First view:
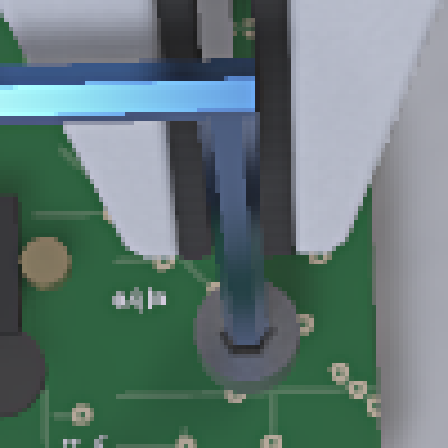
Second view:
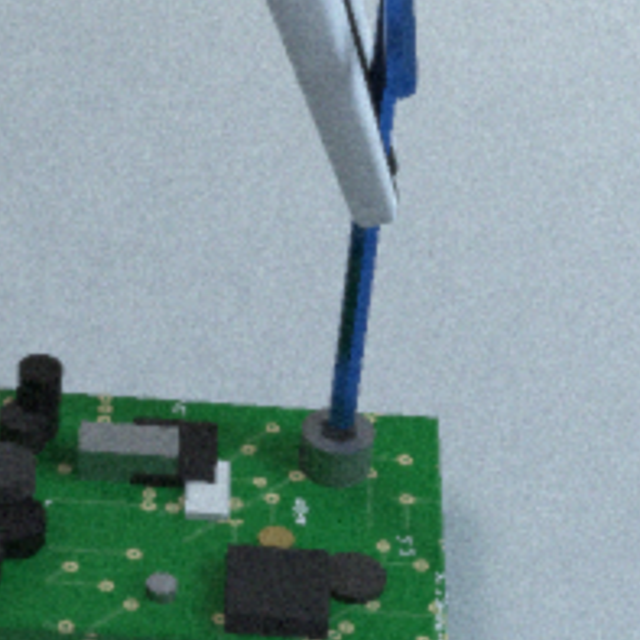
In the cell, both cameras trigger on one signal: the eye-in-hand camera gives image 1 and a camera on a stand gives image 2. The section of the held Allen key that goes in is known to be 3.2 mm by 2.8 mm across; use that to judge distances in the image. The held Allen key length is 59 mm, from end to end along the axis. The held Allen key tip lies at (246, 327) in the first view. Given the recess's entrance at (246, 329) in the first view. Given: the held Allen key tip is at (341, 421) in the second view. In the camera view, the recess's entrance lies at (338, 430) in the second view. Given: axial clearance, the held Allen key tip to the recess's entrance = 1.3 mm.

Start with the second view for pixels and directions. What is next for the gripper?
It's lined up and straight, so guide it straight in.
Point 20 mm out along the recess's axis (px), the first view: (240, 264)
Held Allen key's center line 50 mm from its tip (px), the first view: (228, 128)
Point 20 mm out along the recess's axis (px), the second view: (357, 282)
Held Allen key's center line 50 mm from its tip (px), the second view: (389, 29)
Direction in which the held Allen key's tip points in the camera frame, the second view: [-0.03, 0.74, 0.67]
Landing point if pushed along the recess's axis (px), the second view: (339, 430)
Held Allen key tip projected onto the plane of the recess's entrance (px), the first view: (246, 331)
